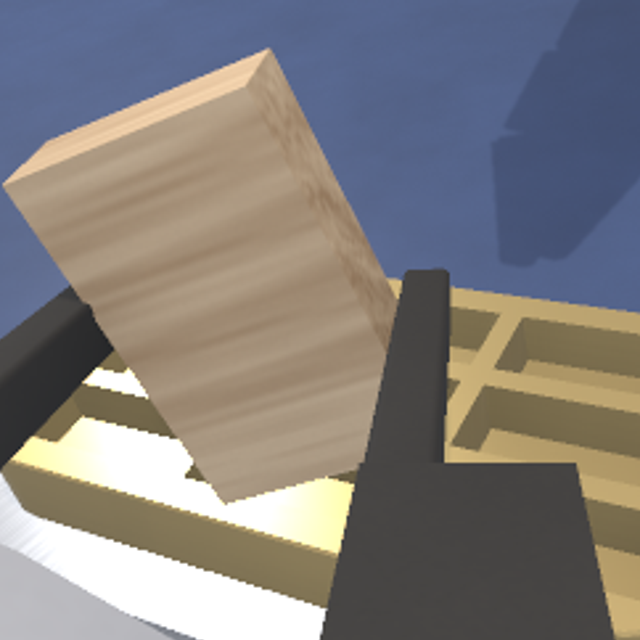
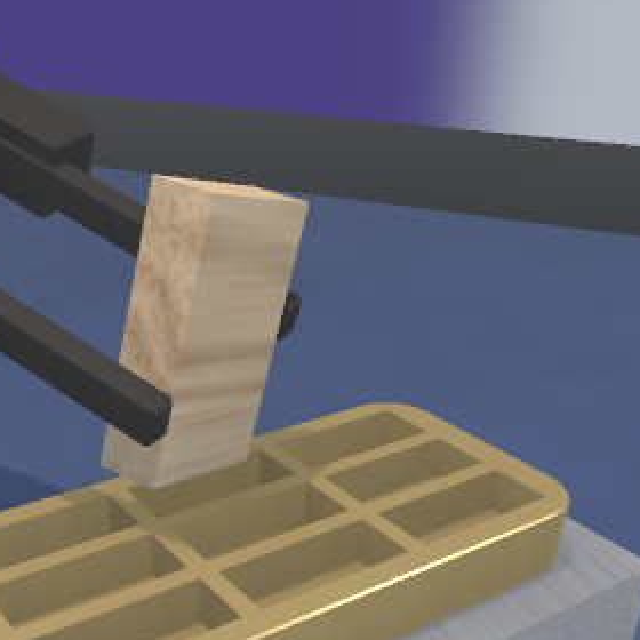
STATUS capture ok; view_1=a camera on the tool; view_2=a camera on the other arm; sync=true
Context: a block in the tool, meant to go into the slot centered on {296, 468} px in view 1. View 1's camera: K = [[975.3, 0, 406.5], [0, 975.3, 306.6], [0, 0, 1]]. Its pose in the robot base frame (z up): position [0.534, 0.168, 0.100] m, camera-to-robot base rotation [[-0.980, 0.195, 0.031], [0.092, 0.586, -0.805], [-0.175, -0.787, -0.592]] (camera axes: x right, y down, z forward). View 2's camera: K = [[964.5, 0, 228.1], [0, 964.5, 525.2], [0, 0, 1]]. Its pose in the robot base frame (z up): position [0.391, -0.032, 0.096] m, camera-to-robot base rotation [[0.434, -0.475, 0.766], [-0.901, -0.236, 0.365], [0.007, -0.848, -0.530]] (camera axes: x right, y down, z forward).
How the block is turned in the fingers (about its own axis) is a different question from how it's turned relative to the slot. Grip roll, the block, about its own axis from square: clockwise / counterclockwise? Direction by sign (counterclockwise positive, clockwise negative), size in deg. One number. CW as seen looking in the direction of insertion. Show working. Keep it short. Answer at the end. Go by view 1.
Across its tip, its midline runs from [234, 475] to [439, 417]
Square in the fingers, that would run from [233, 478] to [439, 414]
So it's rolled about 2° clockwise
Answer: -2
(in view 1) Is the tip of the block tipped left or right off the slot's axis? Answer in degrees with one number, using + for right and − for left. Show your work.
Tip at [333, 447]
50 mm back along its center line: [169, 170]
If it were straight, that would be at [245, 165]
The difference has a component of 74.5 px left
At about 7.92 px/mm, that's 74.5 / 7.92 = 9.4 mm
Its upper end leans asin(9.4 / 50) = 11° that way, so its tip points right
Answer: 11
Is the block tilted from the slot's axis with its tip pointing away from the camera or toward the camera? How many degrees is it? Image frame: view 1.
10° toward
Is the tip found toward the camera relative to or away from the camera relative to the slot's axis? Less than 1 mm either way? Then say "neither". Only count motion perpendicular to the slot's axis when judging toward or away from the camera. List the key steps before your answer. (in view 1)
View 1: tip at [333, 447], slot at [296, 468]
View 2: tip at [177, 462], slot at [212, 481]
Let g be the gap along the axis, d the offset away from view 1's camera, and s the offset to the right in view 1
s ≈ 6.7 mm
In view 1 it looks 1.0 mm out along the axis: 0.73 g + 0.69 d - 0.02 s = 1.0
In view 2 it looks -7.7 mm across the axis (right is positive): 0.97 d - 0.25 s = -7.7
Solving: g = 7.4 mm, d = -6.2 mm
Answer: toward
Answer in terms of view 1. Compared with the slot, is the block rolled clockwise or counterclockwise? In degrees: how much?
22° counterclockwise
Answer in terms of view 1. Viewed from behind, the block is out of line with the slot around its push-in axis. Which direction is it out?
Counterclockwise
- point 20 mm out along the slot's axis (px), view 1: [263, 377]
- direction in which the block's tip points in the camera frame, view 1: [0.40, 0.79, 0.46]
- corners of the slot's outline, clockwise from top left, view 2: [125, 489], [259, 448], [296, 474], [158, 518]
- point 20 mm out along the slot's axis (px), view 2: [212, 400]
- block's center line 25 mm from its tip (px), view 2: [200, 352]
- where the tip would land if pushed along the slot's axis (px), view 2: [177, 492]
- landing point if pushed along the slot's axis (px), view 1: [343, 479]
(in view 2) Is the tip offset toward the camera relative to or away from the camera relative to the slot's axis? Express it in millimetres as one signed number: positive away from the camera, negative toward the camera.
-4.7
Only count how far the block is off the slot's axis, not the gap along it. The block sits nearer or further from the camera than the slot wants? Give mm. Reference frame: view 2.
Nearer, 4.7 mm.
